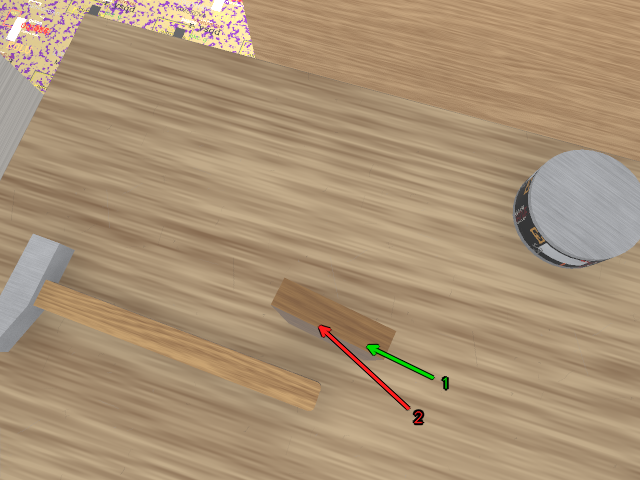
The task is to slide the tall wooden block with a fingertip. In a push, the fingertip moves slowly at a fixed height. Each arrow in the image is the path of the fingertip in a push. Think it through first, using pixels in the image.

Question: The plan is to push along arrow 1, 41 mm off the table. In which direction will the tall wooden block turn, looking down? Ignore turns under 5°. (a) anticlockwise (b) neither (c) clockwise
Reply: Center of mass: (331, 326)
Path: (432, 377) to (368, 346)
The line of the push goes through the center of mass.
That leaves almost no lever to turn it.
Answer: b
